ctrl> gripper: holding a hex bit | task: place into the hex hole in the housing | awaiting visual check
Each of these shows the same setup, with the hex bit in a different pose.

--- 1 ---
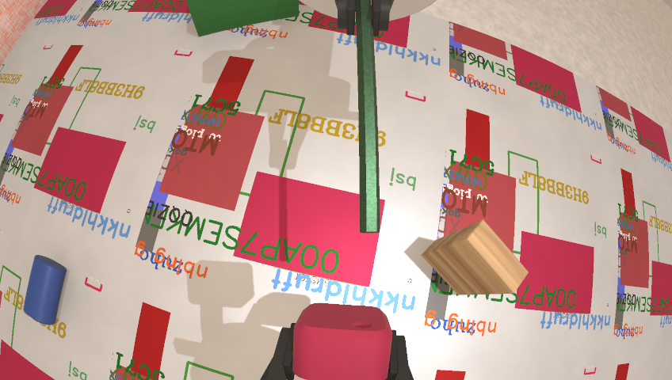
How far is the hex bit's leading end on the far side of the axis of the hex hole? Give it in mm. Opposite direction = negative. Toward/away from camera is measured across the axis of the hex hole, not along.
-6.5
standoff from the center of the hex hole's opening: 27.1 mm

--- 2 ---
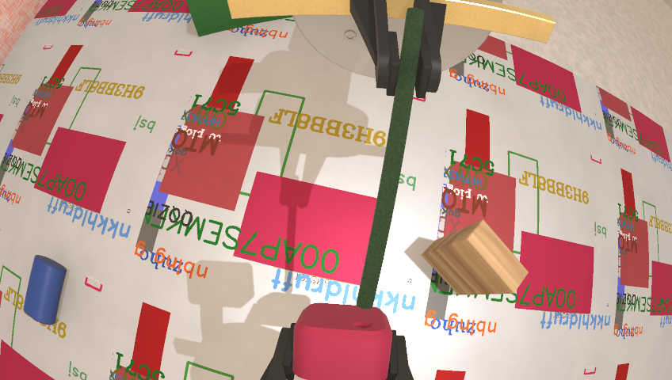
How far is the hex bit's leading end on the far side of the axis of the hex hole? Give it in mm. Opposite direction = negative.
1.2
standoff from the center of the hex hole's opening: 5.6 mm

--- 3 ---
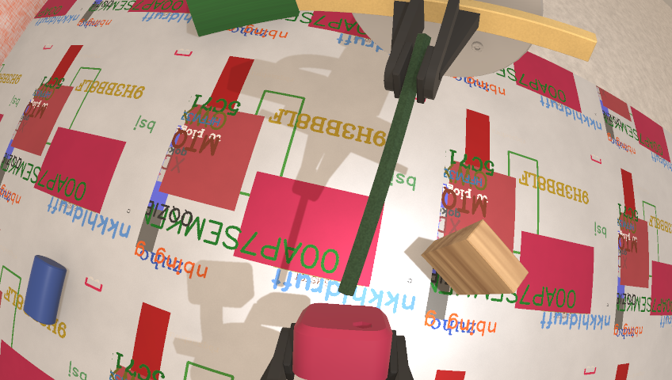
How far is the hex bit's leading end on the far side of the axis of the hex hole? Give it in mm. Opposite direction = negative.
0.8
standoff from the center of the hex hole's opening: 9.0 mm

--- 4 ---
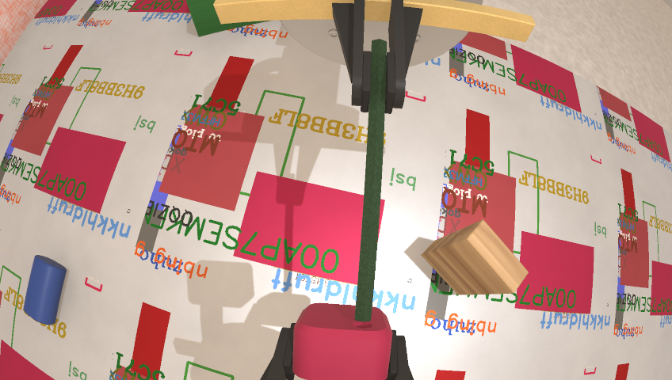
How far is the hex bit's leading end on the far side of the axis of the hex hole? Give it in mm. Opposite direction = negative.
0.4
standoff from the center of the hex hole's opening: 1.5 mm

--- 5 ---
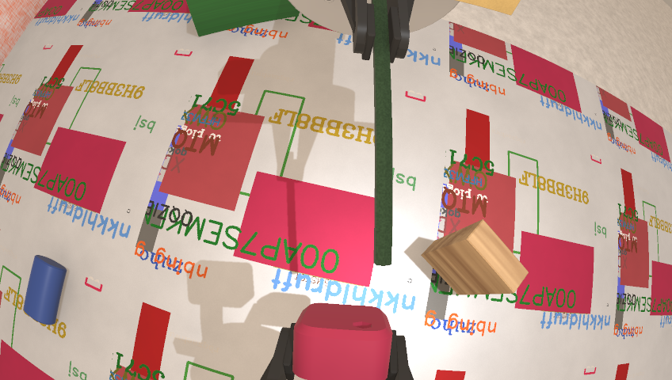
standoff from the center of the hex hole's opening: 18.1 mm

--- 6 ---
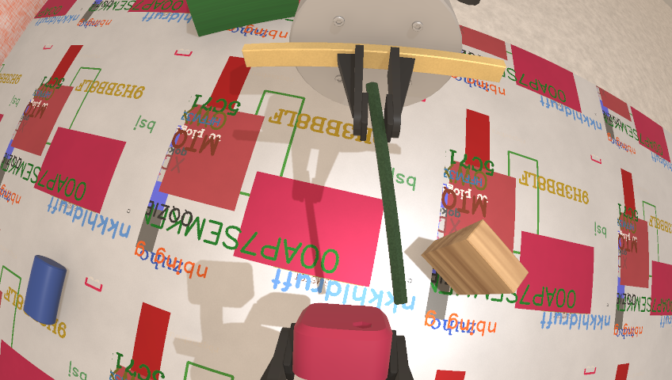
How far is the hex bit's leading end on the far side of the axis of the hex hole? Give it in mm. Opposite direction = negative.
24.8
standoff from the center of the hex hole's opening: 0.8 mm

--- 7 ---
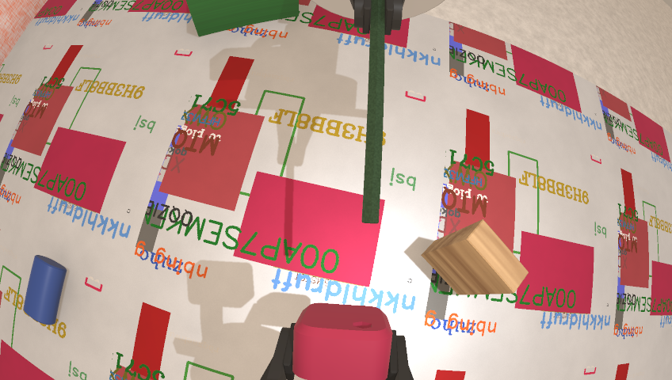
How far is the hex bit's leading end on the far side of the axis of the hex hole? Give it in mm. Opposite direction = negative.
0.0
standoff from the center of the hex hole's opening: 29.4 mm

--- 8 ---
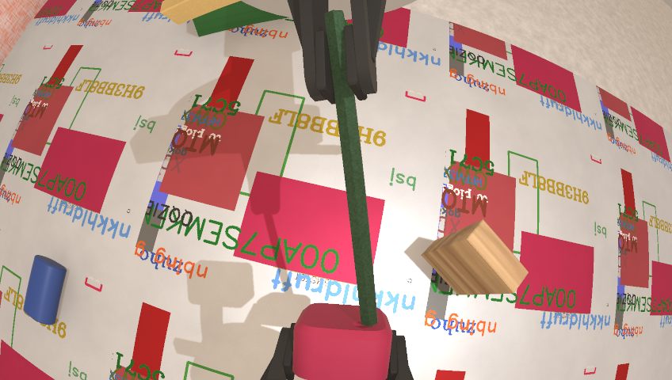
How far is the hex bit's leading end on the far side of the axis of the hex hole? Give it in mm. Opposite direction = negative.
0.6
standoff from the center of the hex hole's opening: 0.8 mm
